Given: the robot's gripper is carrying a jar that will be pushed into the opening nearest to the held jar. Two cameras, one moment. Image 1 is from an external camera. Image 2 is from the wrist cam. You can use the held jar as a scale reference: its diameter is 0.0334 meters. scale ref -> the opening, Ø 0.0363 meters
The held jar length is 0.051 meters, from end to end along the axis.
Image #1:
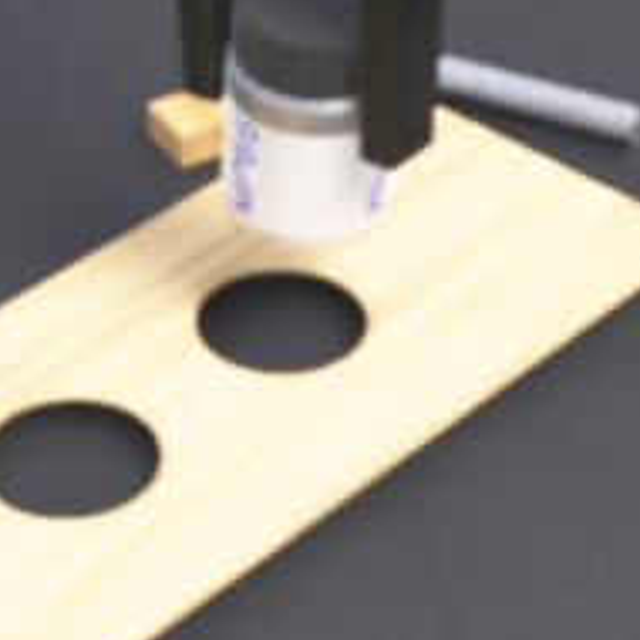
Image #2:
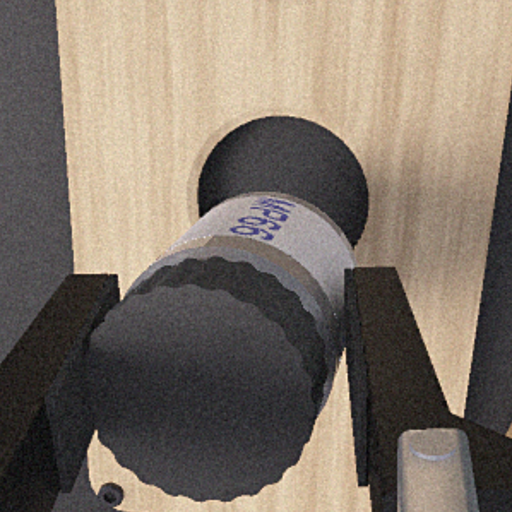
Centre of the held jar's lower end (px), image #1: [304, 204]
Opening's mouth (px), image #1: [280, 315]
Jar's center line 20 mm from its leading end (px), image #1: [309, 126]
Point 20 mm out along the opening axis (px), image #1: [281, 236]
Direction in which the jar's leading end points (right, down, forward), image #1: [0.01, 0.72, 0.70]
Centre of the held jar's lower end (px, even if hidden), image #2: [271, 277]
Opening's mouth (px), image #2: [281, 204]
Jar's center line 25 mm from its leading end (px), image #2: [240, 327]
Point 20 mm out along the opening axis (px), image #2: [271, 234]
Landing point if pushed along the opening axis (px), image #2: [283, 236]
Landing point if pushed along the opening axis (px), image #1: [302, 299]
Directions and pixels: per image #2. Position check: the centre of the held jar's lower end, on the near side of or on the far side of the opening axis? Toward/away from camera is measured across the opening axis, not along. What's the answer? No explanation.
Far side
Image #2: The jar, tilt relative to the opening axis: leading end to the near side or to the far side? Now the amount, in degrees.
1° to the far side
